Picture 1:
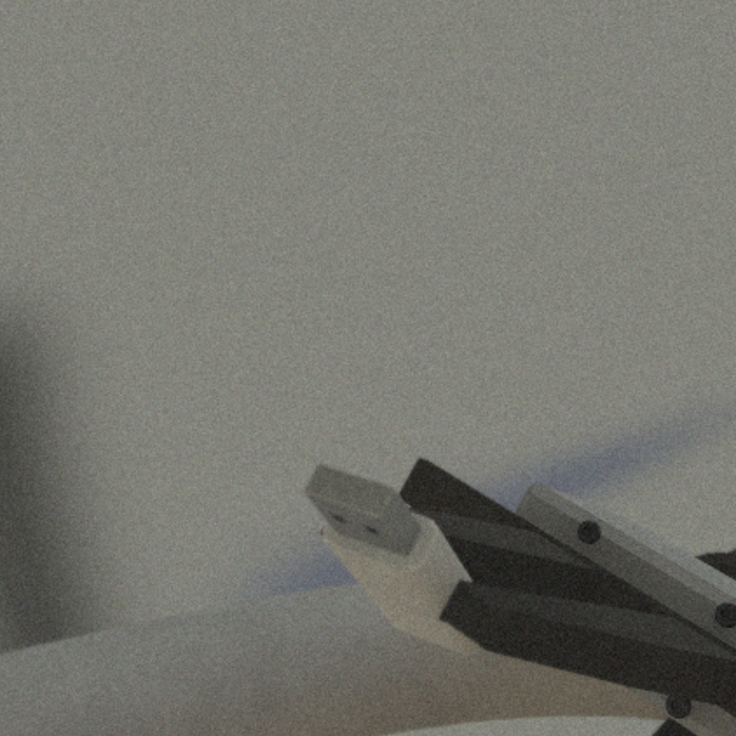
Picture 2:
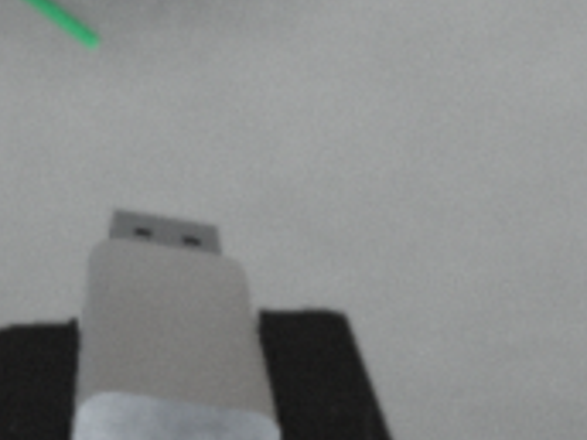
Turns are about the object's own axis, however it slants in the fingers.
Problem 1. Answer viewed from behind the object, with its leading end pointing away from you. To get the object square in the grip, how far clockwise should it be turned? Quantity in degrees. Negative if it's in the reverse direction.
-13.4
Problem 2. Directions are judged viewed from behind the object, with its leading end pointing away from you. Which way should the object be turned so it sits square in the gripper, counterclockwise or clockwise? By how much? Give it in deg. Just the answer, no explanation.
13.4 degrees counterclockwise
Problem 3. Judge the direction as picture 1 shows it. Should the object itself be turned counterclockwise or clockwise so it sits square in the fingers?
clockwise
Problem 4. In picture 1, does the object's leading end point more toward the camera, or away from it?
toward
